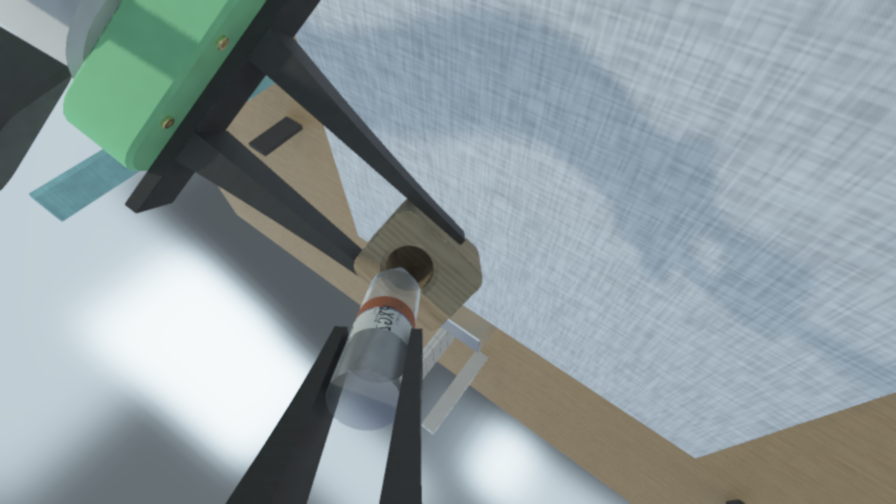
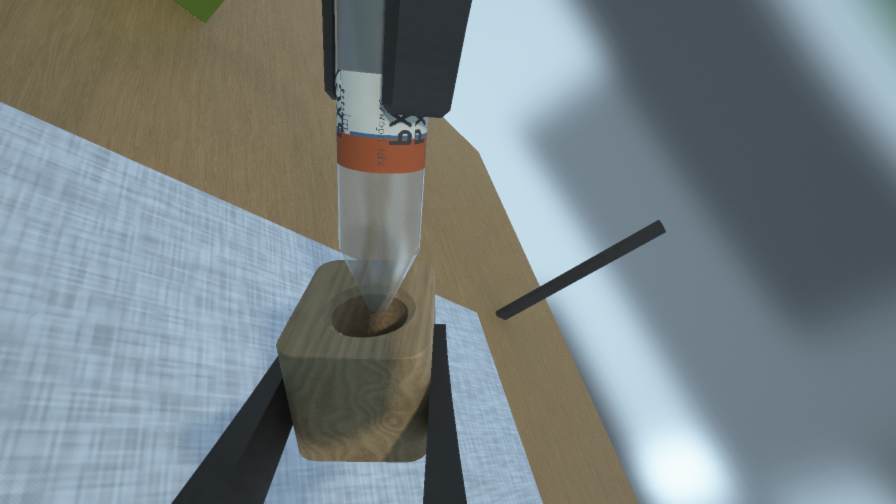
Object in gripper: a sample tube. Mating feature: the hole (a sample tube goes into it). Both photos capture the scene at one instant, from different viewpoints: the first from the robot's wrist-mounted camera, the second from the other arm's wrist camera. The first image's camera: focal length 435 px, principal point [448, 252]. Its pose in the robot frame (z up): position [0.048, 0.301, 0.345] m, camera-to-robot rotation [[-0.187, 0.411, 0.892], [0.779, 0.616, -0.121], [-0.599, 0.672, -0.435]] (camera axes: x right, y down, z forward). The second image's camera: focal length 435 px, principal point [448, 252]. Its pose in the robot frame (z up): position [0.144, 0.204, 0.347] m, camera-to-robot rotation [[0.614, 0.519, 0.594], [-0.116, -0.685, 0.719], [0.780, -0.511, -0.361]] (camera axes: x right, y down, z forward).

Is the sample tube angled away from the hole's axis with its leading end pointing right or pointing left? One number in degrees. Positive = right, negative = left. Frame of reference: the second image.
-5
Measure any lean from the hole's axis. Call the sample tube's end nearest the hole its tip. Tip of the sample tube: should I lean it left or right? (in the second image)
Right.
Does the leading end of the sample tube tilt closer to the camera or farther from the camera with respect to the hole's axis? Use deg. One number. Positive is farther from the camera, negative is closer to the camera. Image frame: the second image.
-3
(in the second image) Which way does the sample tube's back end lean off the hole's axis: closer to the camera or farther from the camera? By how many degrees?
Farther, 3 degrees
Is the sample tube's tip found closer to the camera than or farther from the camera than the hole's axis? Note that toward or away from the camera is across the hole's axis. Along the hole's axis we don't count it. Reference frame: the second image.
Closer
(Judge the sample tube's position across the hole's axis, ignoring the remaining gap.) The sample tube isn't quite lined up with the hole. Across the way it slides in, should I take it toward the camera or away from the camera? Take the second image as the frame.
away
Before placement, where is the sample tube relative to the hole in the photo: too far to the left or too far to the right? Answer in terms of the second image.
It's too far to the right.
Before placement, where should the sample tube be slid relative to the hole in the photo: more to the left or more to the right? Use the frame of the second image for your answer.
It should be slid more to the left.
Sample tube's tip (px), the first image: [400, 272]
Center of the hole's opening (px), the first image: [409, 270]
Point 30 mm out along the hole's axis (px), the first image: [398, 301]
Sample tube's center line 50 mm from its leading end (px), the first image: [378, 351]
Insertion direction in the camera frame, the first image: [0.02, -0.29, 0.96]
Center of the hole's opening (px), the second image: [369, 308]
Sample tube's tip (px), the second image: [378, 307]
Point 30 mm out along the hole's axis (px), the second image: [359, 192]
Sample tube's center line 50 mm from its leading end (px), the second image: [383, 85]
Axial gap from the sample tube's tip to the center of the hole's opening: 1.6 mm
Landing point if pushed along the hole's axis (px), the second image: [378, 313]
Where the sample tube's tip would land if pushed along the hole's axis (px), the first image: [400, 271]
